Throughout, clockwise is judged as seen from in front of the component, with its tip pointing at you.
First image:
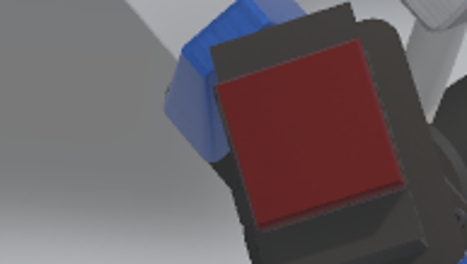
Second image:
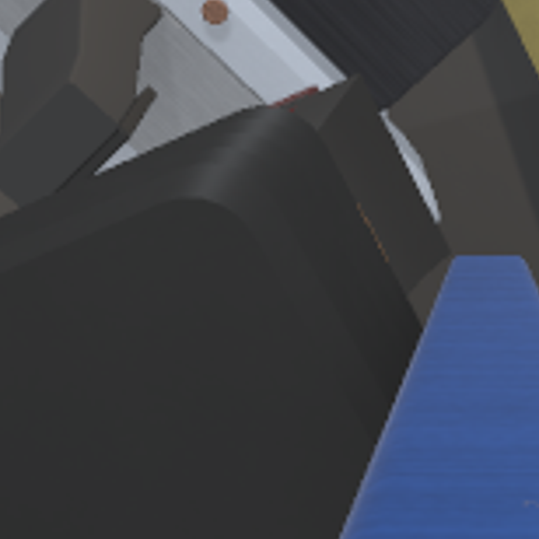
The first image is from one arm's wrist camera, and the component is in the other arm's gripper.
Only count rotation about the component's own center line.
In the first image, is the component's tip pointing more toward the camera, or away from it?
Toward
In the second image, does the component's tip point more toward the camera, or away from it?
Away
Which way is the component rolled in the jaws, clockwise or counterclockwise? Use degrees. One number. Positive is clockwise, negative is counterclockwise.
23.6
